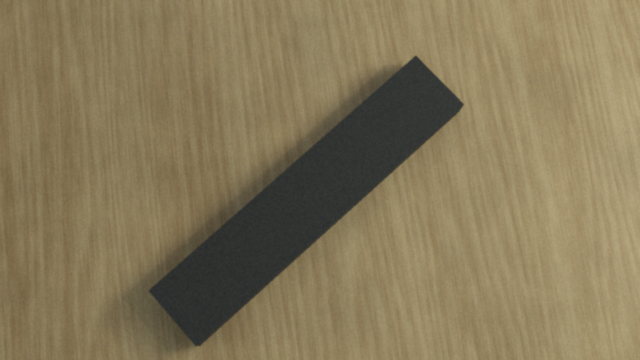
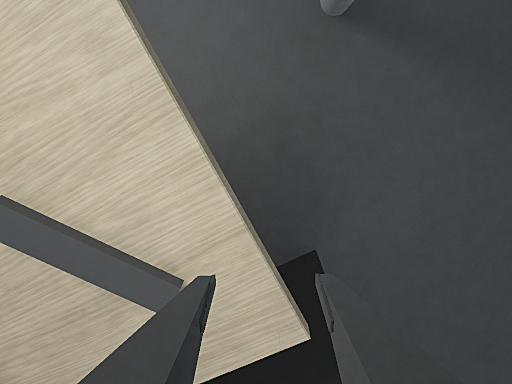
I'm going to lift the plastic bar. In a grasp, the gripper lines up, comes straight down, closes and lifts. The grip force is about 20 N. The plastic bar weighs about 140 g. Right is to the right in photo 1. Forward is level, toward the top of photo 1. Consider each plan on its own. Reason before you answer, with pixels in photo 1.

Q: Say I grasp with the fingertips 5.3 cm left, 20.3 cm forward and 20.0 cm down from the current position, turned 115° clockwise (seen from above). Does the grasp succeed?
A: Open fingertips: (236, 206) and (285, 253)
Their height above the table: 0.3 cm
Way in: a finger hits the plastic bar at (283, 255).
Answer: No

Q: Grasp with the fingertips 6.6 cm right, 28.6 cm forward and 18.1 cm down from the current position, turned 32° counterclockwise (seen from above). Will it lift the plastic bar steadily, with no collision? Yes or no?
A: Open fingertips: (442, 60) and (461, 124)
Their height above the table: 2.3 cm
Way in: clear.
Between the pads: nothing. They close 0.7 cm short of it.
Answer: No
